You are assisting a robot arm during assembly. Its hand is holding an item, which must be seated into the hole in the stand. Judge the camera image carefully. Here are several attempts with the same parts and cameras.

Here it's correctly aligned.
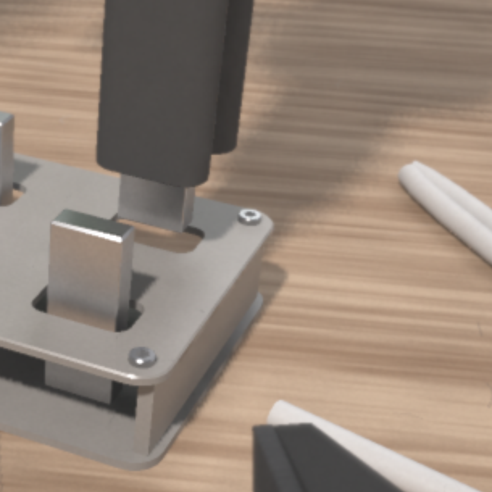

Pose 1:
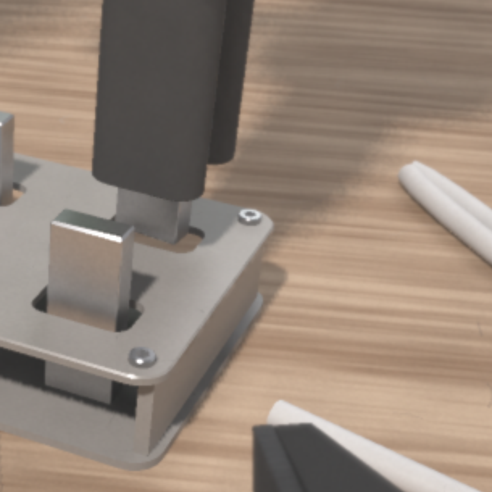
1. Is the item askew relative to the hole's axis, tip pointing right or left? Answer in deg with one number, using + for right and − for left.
-0.4

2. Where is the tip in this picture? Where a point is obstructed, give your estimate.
x=151, y=230

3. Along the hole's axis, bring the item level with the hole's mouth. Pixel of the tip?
x=151, y=231

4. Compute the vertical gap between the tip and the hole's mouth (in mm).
0 mm

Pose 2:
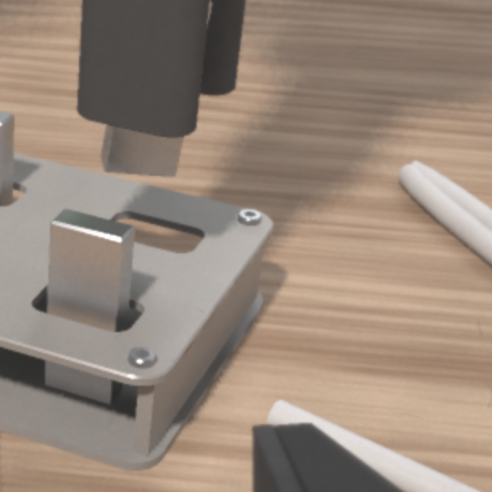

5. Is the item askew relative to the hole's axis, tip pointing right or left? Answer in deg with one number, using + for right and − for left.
-5.8

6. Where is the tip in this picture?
x=137, y=168

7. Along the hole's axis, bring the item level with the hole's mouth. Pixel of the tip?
x=131, y=242

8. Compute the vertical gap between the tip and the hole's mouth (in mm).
17 mm

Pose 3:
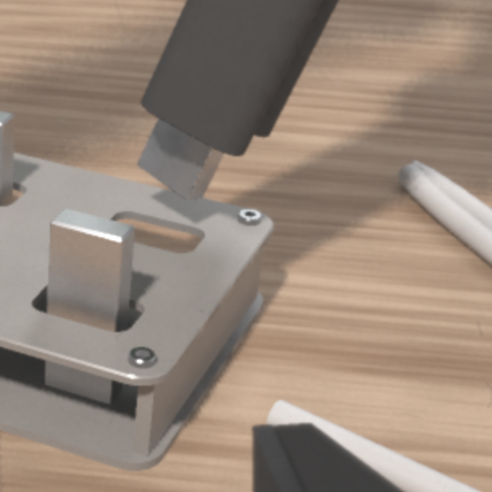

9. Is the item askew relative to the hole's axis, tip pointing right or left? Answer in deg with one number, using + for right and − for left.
-19.4

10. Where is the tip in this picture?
x=168, y=182

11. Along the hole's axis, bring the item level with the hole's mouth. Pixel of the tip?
x=165, y=220

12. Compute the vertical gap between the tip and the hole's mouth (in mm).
9 mm

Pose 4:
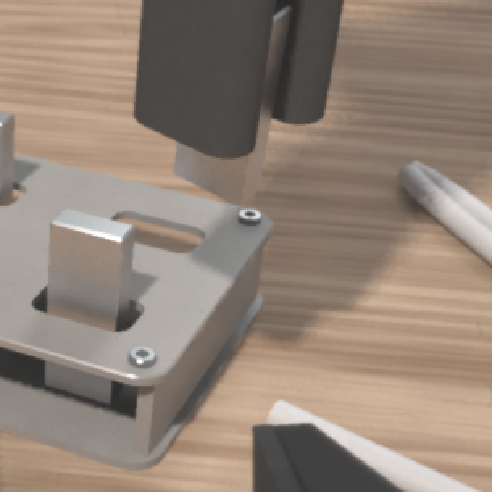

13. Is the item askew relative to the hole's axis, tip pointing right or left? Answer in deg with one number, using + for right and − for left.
-1.5

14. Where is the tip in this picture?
x=215, y=183

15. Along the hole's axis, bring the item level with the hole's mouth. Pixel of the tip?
x=200, y=313

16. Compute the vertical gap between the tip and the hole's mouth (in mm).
27 mm

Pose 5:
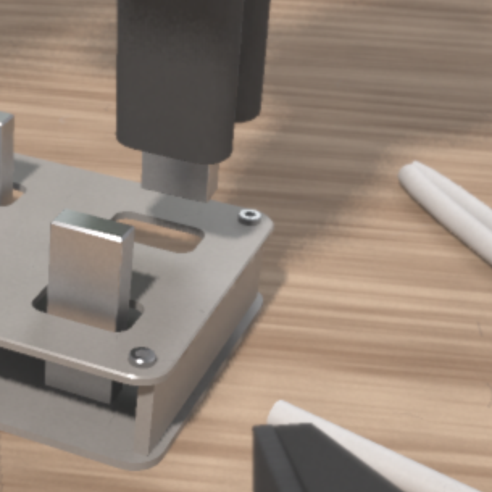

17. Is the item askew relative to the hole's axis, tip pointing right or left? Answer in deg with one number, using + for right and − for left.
2.5

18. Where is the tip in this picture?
x=179, y=189

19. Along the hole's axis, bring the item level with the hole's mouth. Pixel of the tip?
x=174, y=236

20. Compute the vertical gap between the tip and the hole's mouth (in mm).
11 mm
